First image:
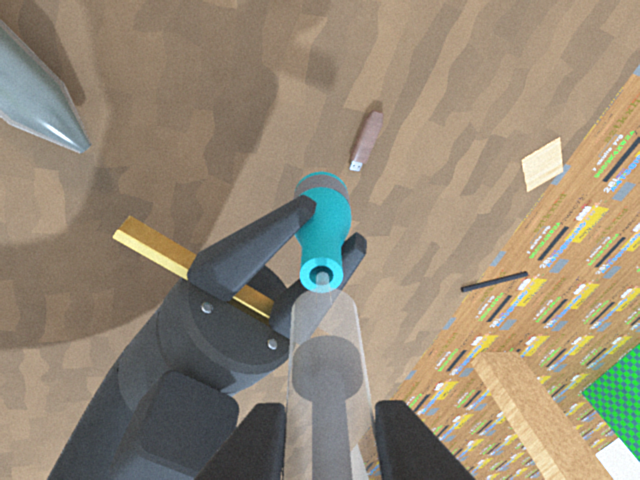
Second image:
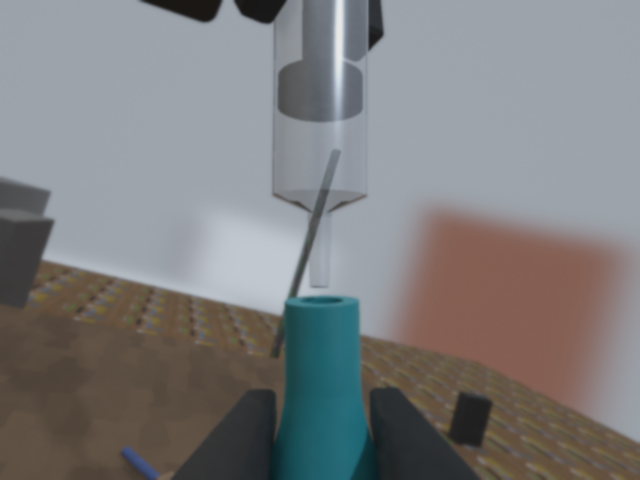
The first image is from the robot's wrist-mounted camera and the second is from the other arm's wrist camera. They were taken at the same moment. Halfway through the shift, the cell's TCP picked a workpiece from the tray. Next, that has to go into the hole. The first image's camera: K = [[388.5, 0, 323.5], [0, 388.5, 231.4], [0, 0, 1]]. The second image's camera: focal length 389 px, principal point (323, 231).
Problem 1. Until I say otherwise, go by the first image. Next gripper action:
It's lined up and straight, so guide it straight in.
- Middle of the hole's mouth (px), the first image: (321, 275)
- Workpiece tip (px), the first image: (322, 276)
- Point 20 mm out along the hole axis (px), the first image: (321, 316)
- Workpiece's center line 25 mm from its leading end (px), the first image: (325, 331)
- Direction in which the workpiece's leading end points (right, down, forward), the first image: [-0.03, -0.49, 0.87]
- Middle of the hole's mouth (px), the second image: (321, 300)
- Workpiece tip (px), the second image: (319, 287)
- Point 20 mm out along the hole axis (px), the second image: (320, 195)
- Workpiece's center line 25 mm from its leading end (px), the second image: (320, 158)
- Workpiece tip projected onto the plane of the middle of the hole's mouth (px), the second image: (319, 299)
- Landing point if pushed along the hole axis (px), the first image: (322, 272)
